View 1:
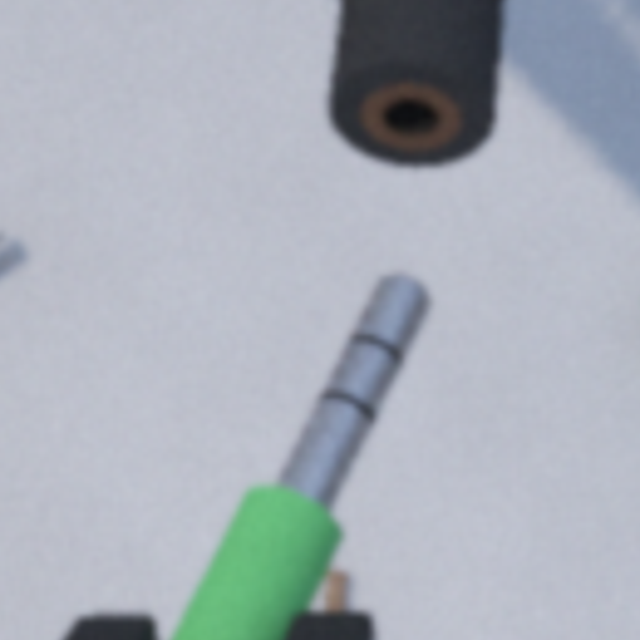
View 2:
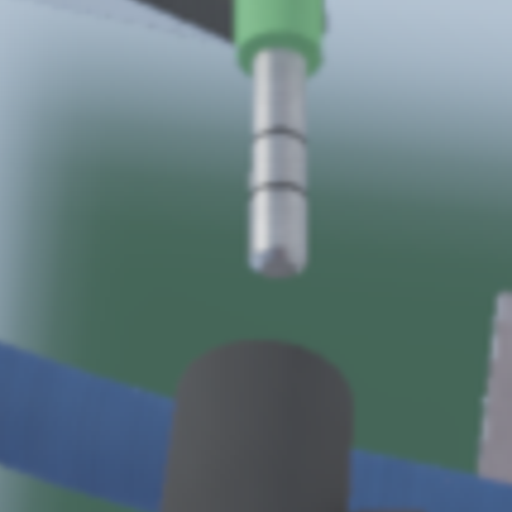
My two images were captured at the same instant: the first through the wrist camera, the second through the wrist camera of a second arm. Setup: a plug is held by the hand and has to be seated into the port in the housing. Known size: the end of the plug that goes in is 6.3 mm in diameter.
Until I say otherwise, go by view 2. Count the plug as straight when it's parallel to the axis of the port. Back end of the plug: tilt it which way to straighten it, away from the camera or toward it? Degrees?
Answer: Away from the camera, 17°
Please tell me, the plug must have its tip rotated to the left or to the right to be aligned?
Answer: To the left.
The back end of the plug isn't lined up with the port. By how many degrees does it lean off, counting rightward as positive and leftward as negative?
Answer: -4°
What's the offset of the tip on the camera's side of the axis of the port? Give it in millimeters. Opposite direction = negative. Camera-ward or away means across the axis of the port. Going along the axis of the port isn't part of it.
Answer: -2
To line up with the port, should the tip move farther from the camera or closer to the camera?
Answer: Closer
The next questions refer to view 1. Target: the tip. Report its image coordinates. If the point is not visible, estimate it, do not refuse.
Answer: (408, 287)
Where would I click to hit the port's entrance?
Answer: (411, 117)
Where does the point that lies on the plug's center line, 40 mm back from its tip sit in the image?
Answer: (252, 599)
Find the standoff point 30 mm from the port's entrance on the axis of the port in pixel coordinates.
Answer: (388, 341)
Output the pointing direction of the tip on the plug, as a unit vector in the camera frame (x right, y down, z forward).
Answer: [0.39, -0.80, 0.45]
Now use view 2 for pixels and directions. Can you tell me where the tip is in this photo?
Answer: (278, 268)
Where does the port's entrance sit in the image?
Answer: (265, 401)
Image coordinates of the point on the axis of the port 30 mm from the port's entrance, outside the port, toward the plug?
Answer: (281, 219)
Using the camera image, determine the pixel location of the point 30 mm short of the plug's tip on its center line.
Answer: (280, 58)
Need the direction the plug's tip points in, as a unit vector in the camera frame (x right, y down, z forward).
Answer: [0.03, 0.88, -0.47]
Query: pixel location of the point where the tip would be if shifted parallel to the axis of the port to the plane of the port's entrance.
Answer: (266, 411)
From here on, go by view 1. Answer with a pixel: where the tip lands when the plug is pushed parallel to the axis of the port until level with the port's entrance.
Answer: (424, 117)
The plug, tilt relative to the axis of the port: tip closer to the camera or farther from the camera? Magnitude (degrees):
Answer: Closer, 1°
